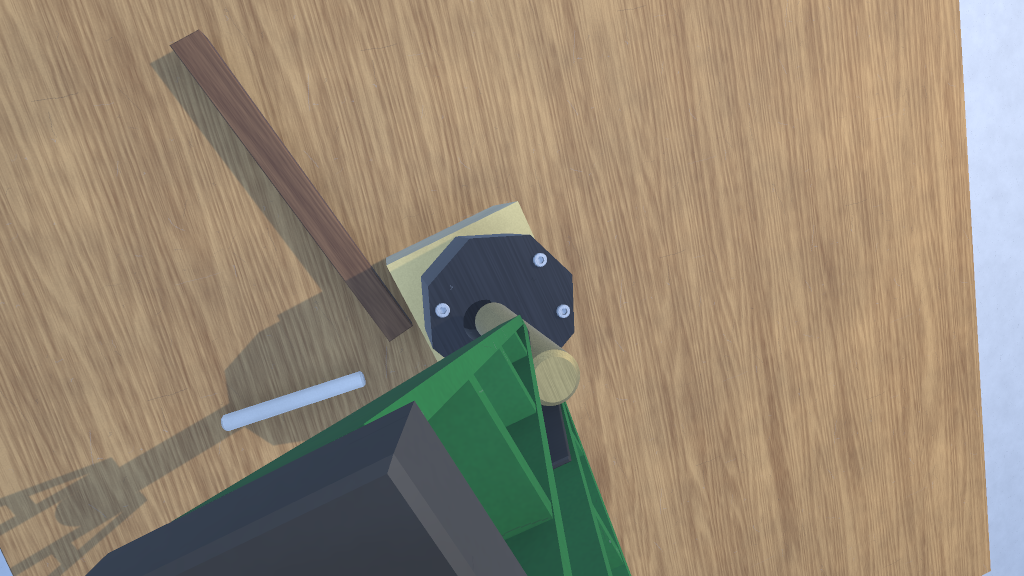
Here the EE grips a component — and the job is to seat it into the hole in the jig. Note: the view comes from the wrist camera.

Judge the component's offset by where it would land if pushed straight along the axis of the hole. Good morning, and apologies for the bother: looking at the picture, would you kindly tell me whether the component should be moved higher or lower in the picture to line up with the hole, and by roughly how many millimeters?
Lower, by 2 mm

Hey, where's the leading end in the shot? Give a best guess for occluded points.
(492, 320)

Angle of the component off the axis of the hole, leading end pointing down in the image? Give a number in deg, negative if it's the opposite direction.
-1

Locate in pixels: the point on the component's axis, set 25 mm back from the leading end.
(507, 334)

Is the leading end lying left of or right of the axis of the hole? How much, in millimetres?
1 mm right

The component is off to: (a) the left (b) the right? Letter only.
b

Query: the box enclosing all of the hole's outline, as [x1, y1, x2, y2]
[463, 299, 506, 342]

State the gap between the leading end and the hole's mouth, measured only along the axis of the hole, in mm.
10

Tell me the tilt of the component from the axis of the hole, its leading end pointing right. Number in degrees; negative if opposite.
0

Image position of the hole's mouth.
(485, 321)

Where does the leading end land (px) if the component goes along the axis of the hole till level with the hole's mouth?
(487, 315)
